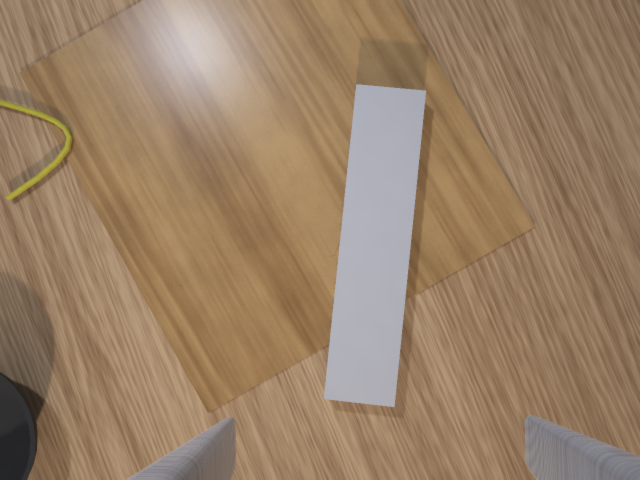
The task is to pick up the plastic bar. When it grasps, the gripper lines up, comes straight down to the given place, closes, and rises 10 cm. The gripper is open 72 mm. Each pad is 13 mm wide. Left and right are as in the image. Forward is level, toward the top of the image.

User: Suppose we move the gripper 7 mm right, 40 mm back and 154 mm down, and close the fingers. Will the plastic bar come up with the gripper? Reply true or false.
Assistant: true
